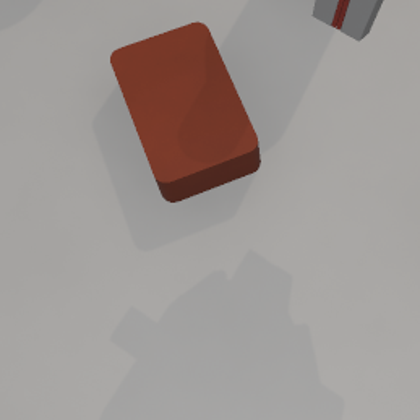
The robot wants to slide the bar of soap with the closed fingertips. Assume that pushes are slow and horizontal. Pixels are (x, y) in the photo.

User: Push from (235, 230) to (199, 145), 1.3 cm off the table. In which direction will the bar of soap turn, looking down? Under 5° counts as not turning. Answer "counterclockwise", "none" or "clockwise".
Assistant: none
